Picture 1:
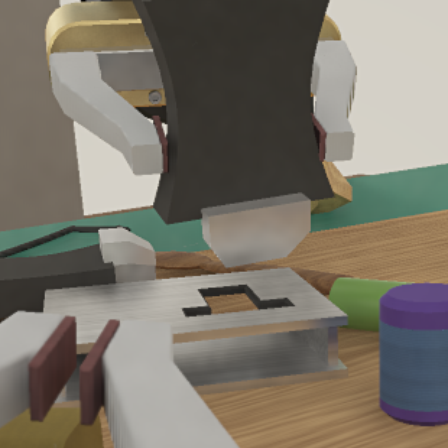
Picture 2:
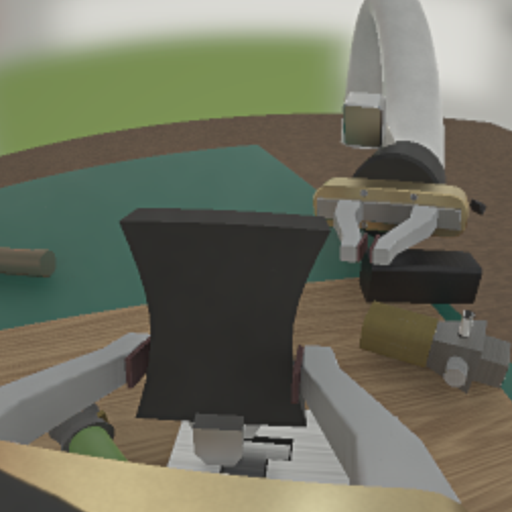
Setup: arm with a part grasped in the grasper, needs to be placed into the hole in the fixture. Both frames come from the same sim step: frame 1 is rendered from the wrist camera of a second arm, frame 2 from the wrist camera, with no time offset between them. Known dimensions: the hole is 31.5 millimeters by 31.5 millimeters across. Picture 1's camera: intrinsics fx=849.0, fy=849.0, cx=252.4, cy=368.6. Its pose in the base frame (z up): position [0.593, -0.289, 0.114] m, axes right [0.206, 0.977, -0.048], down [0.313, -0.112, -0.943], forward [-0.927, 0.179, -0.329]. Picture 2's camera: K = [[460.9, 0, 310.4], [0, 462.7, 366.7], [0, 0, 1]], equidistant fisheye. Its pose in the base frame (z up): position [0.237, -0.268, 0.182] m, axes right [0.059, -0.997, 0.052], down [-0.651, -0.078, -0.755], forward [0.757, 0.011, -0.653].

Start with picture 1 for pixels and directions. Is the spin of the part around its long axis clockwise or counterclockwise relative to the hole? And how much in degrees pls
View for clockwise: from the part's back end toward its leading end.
7° counterclockwise
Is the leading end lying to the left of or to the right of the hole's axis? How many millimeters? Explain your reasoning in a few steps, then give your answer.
Leading end at (246, 251), hole at (231, 298)
Gap along the axis ≈ 14.4 mm
Pushed straight in, it lands at (248, 295)
Its miss has a component of 17.8 px right
Scale that way ≈ 3.14 px/mm
Offset = 17.8 / 3.14 = 5.7 mm
=> 5.7 mm right
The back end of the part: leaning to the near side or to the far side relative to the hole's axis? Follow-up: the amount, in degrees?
11° to the near side
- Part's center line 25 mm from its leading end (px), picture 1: (242, 173)
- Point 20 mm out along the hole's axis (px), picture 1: (227, 235)
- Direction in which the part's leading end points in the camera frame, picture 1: [0.05, 0.86, 0.51]
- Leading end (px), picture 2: (222, 446)
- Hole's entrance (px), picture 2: (243, 470)
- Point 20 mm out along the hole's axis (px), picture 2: (239, 434)
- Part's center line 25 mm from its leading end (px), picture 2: (222, 383)
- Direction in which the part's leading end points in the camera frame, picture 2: [-0.10, 0.86, 0.50]
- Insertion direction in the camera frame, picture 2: [-0.05, 0.76, 0.65]
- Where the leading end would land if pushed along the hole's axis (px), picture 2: (226, 471)
